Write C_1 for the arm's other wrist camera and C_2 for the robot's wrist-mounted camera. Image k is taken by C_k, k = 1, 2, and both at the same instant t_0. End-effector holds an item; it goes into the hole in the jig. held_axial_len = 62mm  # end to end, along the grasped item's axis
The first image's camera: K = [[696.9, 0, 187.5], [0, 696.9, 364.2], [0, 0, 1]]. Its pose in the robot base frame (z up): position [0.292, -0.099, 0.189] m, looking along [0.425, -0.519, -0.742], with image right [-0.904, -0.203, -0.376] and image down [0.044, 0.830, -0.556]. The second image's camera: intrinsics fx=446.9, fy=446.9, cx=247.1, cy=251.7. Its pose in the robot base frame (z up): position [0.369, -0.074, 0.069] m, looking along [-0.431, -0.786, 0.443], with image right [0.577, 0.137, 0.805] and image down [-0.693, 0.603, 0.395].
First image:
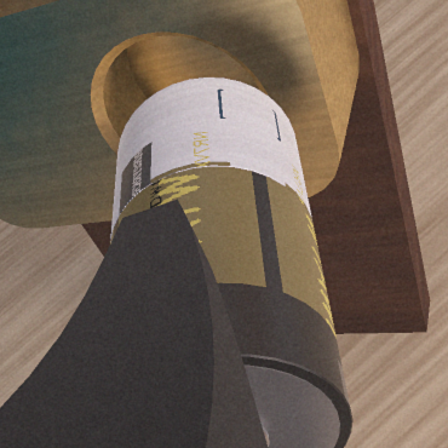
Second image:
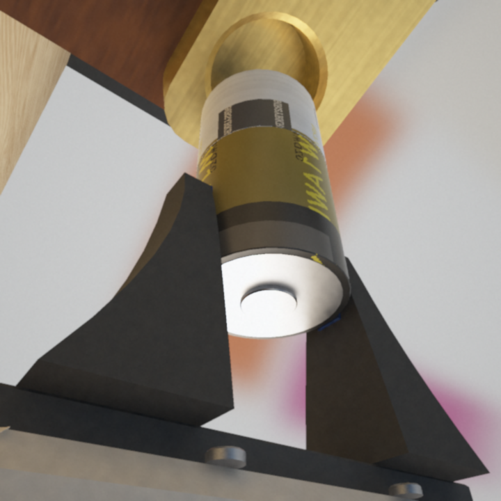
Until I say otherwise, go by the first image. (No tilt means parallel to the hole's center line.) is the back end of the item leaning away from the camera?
no
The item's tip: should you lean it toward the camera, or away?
toward
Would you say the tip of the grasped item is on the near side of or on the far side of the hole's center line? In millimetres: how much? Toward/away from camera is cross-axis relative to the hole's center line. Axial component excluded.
5.9 mm to the near side
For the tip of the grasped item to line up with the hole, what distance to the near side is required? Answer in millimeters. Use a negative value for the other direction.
-5.9
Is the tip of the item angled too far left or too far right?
Too far left
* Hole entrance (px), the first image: (181, 121)
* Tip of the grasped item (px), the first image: (207, 161)
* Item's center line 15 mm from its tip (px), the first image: (210, 212)
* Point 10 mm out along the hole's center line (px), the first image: (168, 155)
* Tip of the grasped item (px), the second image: (258, 122)
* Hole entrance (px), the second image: (267, 82)
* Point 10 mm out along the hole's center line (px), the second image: (274, 91)
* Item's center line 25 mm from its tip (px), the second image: (261, 181)
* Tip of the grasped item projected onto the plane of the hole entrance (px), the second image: (250, 108)
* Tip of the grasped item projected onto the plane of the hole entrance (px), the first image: (224, 113)
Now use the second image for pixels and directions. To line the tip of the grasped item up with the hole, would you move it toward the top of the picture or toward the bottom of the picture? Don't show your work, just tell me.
Up
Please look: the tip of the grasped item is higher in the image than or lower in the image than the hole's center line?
Lower
